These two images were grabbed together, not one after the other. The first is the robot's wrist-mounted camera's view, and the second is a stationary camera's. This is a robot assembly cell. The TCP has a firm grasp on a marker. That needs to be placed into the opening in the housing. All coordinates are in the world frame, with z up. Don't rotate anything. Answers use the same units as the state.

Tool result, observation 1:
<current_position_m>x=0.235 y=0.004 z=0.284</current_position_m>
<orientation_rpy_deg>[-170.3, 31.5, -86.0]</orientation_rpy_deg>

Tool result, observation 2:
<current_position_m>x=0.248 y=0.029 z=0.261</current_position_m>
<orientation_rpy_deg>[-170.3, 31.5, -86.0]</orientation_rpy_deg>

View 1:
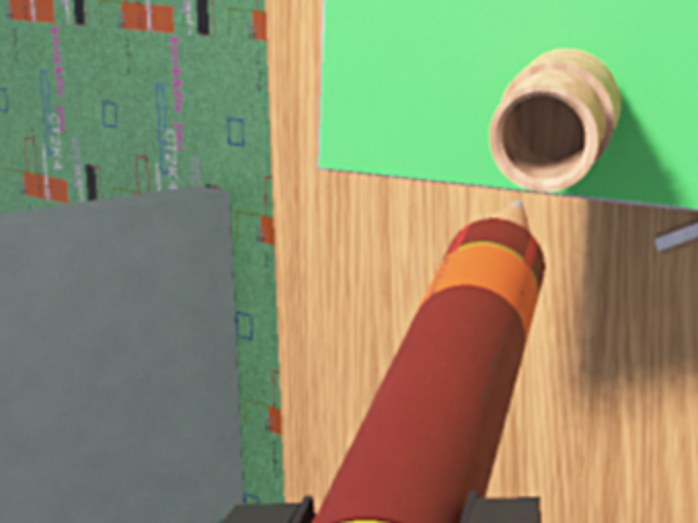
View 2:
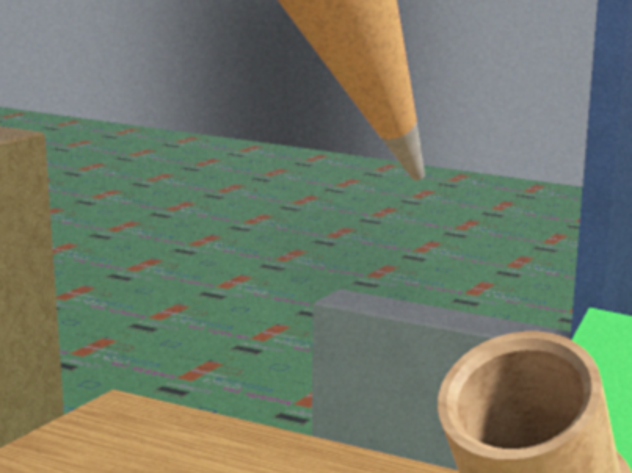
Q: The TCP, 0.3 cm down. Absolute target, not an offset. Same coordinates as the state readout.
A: x=0.248 y=0.029 z=0.258
